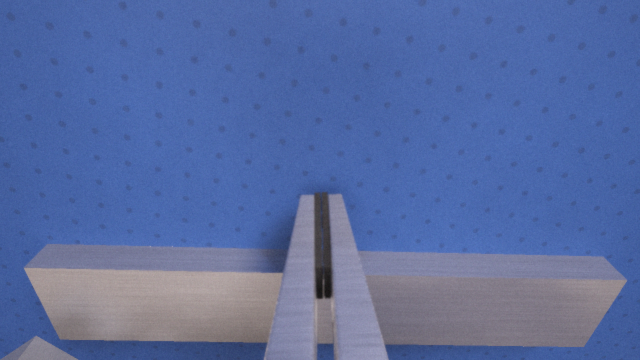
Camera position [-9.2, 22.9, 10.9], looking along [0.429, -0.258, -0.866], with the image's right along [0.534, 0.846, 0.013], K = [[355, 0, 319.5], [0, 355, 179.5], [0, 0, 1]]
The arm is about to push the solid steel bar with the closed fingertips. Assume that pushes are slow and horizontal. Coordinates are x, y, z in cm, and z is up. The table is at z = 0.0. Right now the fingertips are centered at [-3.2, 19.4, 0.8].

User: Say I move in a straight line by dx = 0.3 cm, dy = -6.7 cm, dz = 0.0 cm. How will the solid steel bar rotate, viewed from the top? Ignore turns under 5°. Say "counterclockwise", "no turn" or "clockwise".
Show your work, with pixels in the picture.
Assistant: The push goes from [321, 209] to [182, 289].
In the picture, it goes mostly left.
The center of mass is at [330, 298].
The push's line passes above the center of mass.
Pushing left, above the center of mass, turns it counterclockwise.
Answer: counterclockwise

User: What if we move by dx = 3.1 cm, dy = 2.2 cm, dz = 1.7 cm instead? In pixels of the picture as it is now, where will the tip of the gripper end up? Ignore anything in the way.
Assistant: [431, 276]

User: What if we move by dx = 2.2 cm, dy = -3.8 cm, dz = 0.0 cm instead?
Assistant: [271, 290]

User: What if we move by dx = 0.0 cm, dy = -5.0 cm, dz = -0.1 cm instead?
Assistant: [211, 265]

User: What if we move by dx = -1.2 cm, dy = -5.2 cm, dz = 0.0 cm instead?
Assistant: [184, 249]

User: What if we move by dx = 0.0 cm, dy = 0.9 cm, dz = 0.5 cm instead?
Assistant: [346, 204]

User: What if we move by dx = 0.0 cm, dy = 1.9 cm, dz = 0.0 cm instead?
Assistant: [370, 183]
